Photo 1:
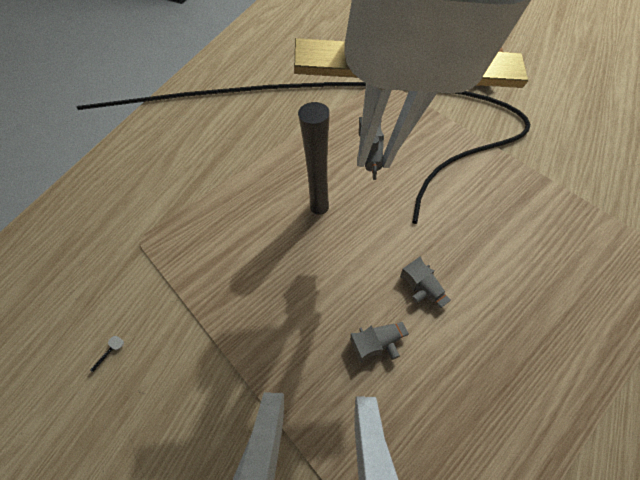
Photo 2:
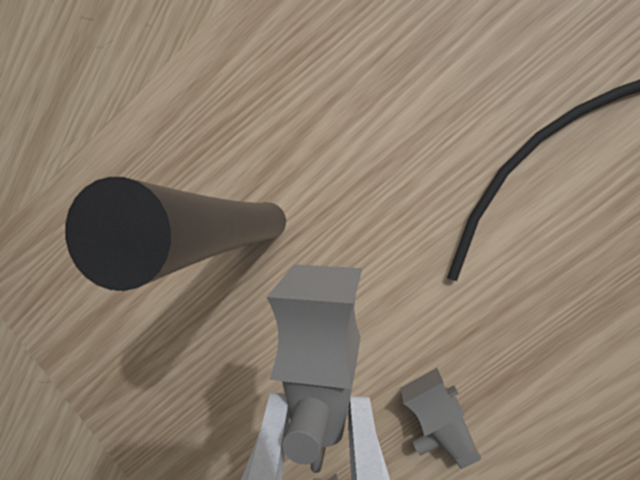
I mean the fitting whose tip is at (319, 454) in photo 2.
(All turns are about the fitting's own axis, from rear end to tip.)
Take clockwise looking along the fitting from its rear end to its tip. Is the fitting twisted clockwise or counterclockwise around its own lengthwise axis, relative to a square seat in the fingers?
Clockwise

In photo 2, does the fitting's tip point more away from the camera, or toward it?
Away
